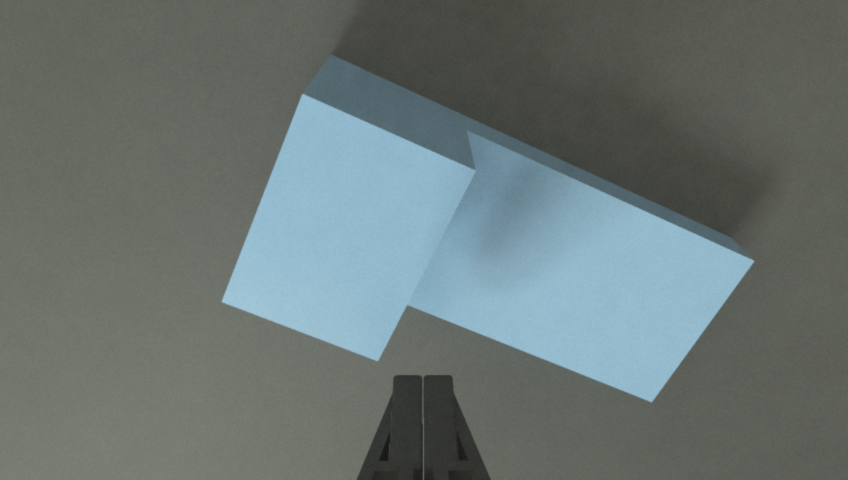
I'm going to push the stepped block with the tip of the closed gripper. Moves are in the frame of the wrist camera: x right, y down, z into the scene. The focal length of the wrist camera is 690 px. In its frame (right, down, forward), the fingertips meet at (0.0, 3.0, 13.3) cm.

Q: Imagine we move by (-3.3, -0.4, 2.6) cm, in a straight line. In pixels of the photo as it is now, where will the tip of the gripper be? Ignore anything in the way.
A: (278, 354)

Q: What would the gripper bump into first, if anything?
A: Nothing

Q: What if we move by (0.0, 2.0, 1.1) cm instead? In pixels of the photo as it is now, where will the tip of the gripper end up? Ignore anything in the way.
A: (423, 479)

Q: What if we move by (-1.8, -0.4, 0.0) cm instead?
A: (331, 375)
